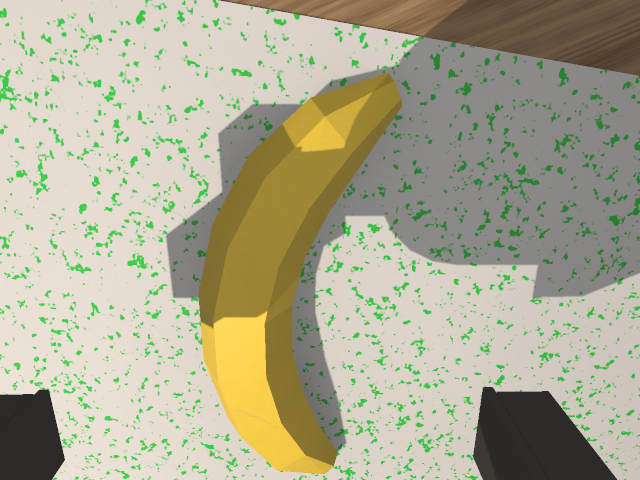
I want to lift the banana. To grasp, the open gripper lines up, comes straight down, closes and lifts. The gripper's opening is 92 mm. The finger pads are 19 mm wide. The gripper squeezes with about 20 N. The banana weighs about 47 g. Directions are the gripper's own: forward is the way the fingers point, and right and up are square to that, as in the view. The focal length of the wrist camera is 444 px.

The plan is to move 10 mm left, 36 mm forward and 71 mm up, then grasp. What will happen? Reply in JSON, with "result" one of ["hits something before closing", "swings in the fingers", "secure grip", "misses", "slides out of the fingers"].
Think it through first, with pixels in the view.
Open fingertips: (44, 81) and (419, 82)
Their height above the table: 11 mm
Way in: clear.
The fingers overlap it by 8 mm from their tips.
They meet a corner or a slope.
That's too steep for friction to hold.
Answer: {"result": "slides out of the fingers"}

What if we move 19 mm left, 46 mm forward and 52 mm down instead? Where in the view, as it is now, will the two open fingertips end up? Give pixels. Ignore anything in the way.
(102, 451) and (362, 450)

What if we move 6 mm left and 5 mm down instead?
(34, 441) and (447, 438)

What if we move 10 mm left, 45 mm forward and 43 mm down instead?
(122, 433) and (388, 431)

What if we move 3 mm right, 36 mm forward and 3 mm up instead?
(134, 330) and (447, 329)
